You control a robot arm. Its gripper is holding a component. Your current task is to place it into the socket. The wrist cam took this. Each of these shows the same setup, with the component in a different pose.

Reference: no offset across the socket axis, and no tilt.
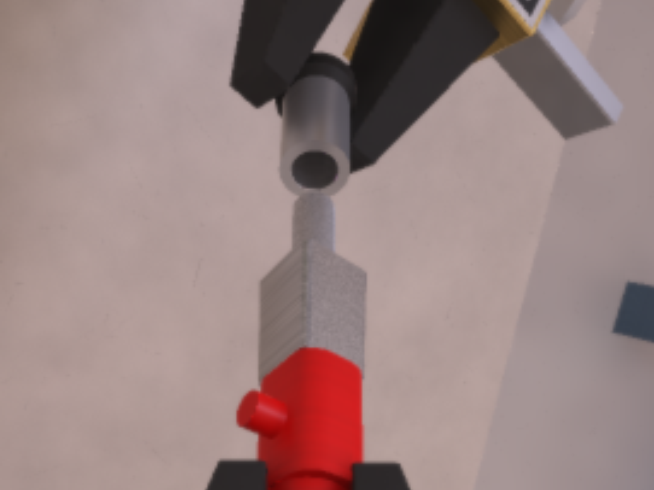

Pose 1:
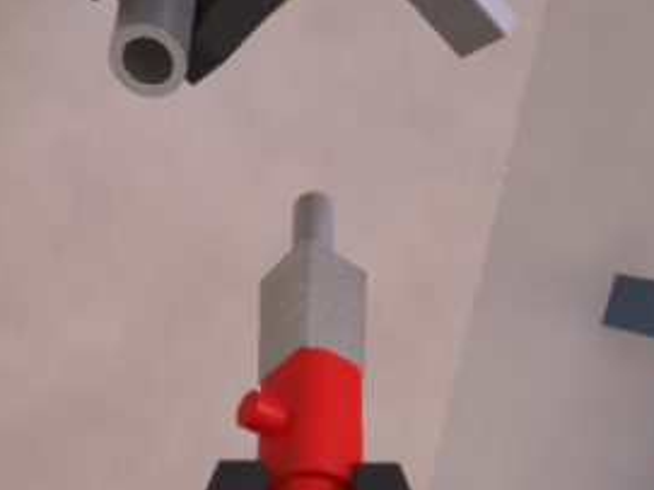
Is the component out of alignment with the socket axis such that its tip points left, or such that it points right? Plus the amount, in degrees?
0°
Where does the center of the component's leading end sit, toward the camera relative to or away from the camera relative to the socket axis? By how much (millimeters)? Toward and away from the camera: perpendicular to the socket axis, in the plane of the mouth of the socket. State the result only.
away, 14 mm
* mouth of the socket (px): (147, 62)
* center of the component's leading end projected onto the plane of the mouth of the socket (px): (314, 155)

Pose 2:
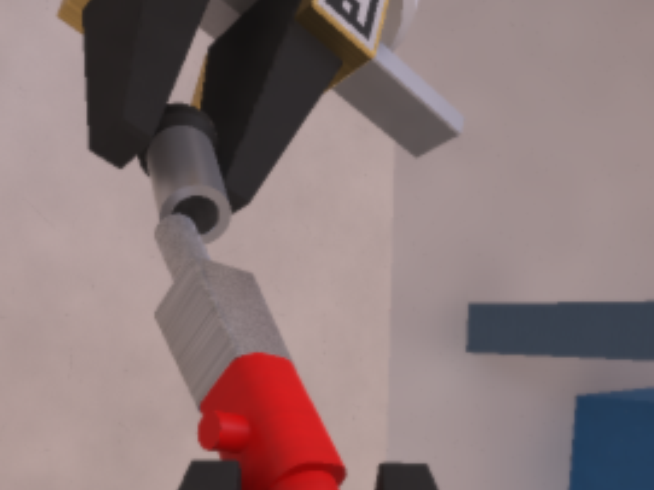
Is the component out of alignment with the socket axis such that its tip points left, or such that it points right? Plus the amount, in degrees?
left, 8°
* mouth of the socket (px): (195, 216)
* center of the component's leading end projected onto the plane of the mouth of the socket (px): (172, 222)

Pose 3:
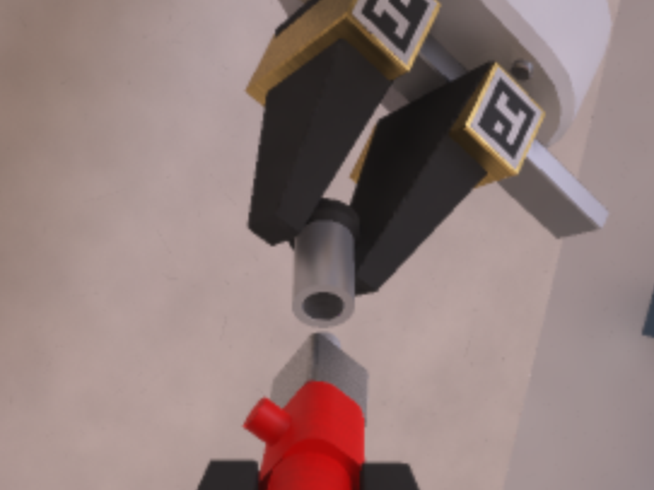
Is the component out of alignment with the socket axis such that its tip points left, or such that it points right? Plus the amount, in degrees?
right, 2°
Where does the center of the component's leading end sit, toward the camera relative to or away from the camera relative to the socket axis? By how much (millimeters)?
away, 2 mm
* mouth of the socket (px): (323, 307)
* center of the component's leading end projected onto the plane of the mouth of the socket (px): (323, 313)

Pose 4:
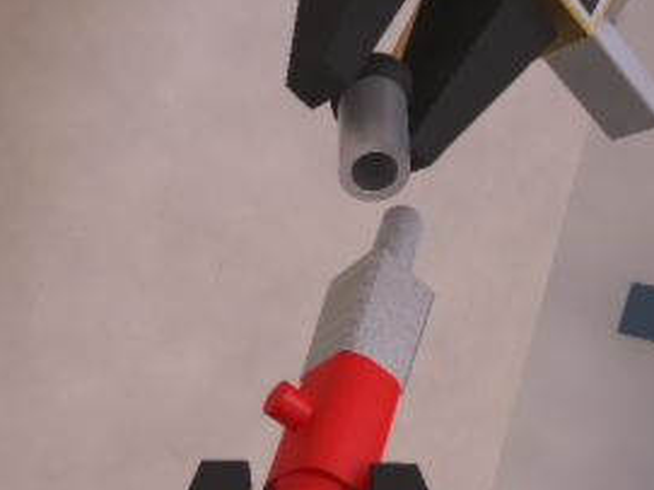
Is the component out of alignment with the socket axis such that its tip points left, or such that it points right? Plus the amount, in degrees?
right, 14°
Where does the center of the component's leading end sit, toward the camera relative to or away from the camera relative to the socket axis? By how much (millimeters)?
away, 3 mm
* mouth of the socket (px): (374, 172)
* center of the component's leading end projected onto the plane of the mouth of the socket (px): (401, 183)

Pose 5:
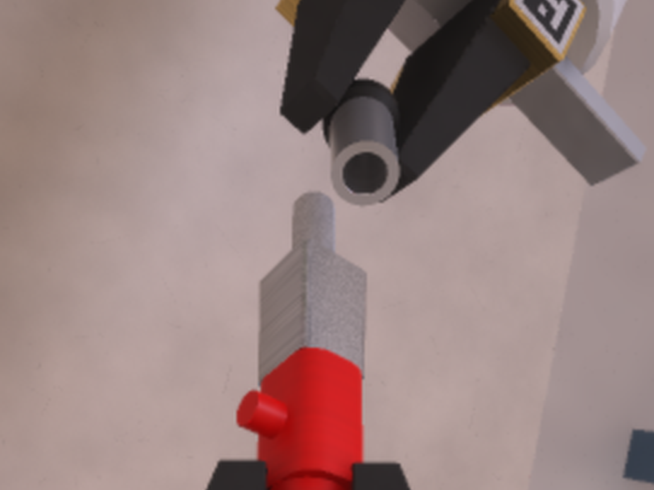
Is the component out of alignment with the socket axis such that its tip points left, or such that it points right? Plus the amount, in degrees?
right, 2°
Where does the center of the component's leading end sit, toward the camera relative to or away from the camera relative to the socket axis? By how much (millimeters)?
toward, 3 mm
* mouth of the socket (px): (365, 174)
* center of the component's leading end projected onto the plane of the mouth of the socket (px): (313, 165)
